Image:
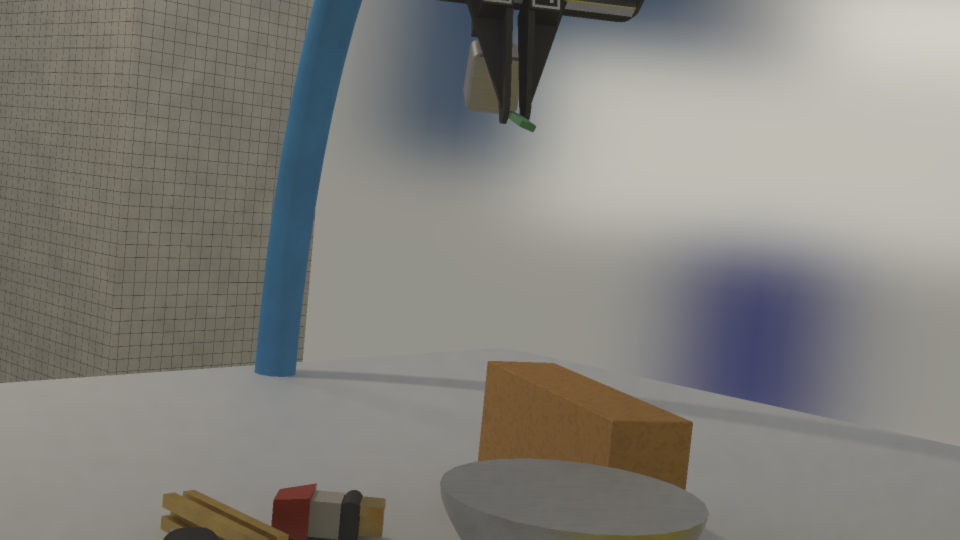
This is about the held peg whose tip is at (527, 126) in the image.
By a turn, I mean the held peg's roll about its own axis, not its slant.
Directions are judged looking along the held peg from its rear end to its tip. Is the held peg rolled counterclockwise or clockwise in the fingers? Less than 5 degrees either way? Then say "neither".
Counterclockwise
